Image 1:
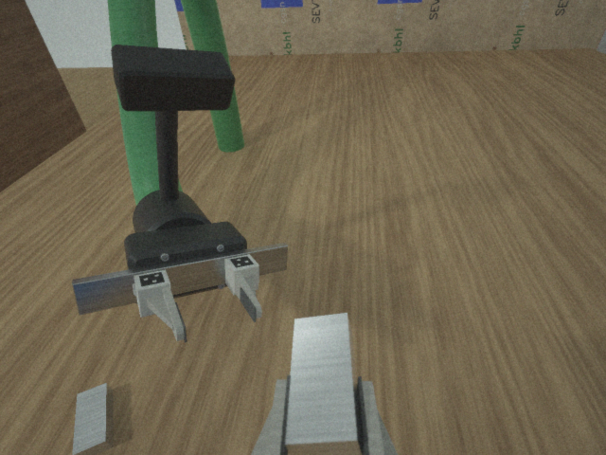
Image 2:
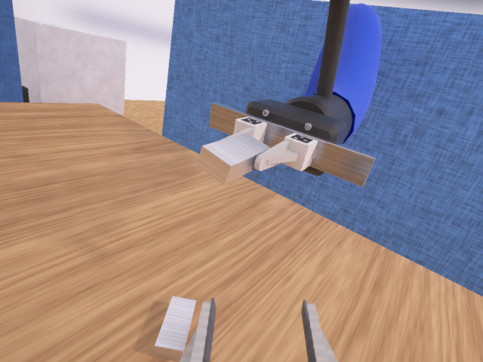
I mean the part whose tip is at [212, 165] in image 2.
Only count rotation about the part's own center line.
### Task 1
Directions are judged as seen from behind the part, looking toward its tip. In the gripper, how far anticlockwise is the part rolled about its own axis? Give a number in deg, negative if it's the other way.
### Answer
11
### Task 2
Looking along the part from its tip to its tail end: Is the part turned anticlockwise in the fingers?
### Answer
No
